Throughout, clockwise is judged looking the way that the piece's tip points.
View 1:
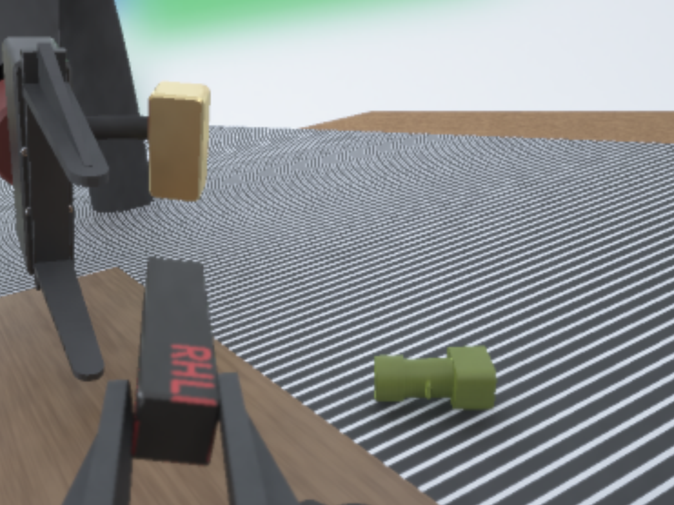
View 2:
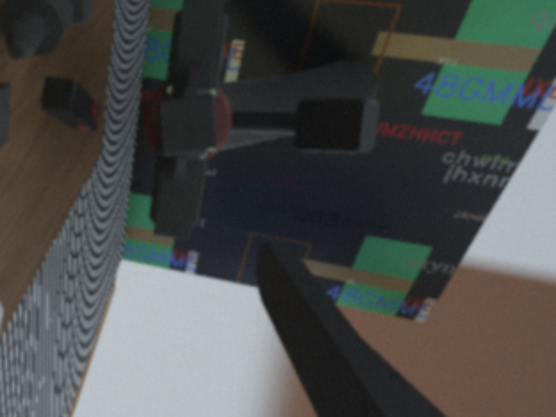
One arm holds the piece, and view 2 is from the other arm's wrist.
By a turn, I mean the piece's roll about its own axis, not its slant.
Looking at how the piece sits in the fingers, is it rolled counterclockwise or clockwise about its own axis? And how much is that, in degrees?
12° clockwise

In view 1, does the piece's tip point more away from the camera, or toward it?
away
